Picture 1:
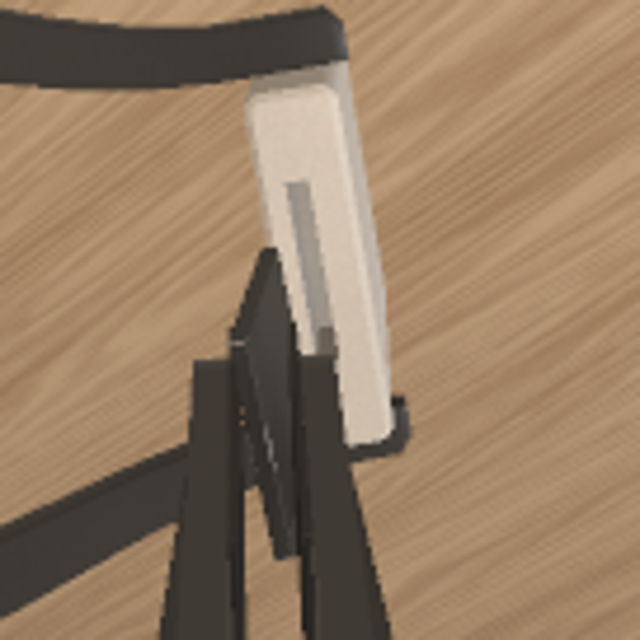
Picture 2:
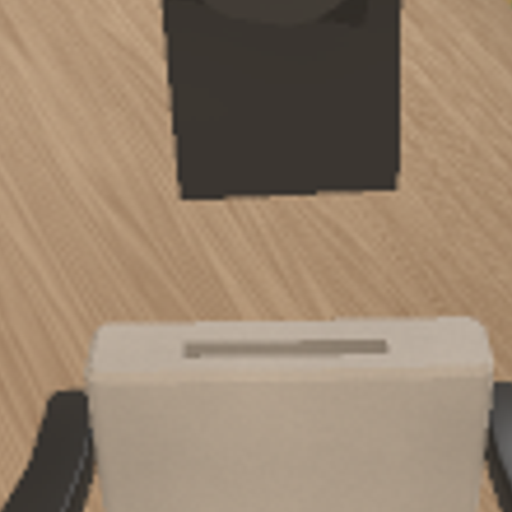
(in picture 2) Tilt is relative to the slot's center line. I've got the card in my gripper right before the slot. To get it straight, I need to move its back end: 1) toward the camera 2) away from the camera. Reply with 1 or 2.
2
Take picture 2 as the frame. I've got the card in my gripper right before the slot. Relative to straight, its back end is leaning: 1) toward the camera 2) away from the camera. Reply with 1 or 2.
1
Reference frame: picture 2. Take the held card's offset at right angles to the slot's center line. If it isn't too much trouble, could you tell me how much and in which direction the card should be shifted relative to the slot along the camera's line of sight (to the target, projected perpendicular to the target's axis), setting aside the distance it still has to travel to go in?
2.4 mm away from the camera
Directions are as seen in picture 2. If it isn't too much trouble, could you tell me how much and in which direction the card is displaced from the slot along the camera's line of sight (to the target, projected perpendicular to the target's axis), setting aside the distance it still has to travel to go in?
2.4 mm toward the camera
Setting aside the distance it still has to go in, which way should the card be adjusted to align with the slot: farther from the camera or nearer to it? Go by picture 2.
Farther
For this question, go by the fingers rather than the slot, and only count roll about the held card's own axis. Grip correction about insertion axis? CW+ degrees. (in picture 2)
+10°
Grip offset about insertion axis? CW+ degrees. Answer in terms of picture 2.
-10°
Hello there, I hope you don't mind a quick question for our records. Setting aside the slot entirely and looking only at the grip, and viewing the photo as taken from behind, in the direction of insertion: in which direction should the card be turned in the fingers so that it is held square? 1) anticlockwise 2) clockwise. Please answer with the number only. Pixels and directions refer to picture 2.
2
